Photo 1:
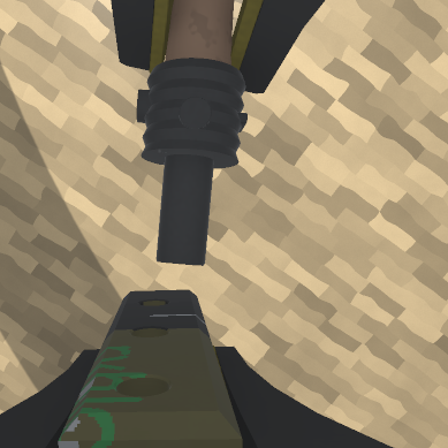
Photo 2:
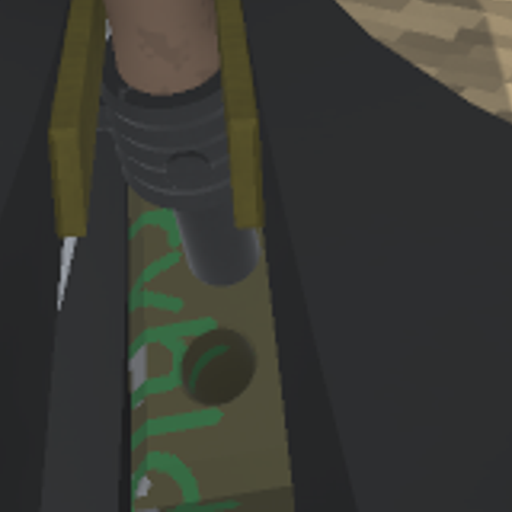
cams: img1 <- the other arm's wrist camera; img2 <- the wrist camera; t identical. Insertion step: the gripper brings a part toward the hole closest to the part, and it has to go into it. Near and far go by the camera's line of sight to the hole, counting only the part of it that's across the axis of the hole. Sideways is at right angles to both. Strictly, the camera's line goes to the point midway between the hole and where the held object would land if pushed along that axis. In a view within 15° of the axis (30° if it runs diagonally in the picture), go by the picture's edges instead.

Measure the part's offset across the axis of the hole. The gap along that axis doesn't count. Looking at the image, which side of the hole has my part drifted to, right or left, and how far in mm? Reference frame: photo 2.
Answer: Right, 5.1 mm
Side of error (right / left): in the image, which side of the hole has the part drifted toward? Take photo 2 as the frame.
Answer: Right
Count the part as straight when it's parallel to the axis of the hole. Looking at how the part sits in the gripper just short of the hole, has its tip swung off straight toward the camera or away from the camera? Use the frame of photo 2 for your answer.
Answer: Its tip has swung 3° toward the camera.
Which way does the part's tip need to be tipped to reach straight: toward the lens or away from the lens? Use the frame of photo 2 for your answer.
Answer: Away from the lens, by 3°.
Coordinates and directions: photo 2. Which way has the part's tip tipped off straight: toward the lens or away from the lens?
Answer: Toward the lens, by 3°.
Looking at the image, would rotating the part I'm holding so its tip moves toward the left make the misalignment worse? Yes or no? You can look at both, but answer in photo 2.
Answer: Yes
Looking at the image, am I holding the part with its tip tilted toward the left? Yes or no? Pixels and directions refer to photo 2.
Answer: Yes
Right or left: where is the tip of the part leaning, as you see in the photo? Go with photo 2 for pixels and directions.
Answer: left
